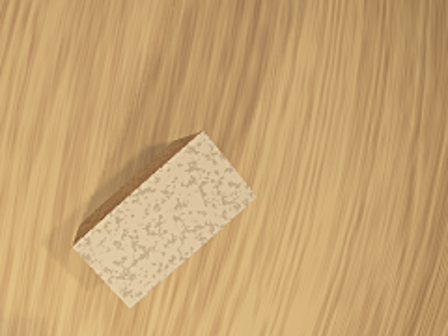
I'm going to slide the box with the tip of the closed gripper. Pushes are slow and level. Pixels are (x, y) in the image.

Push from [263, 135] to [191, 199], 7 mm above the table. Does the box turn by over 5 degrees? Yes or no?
Yes
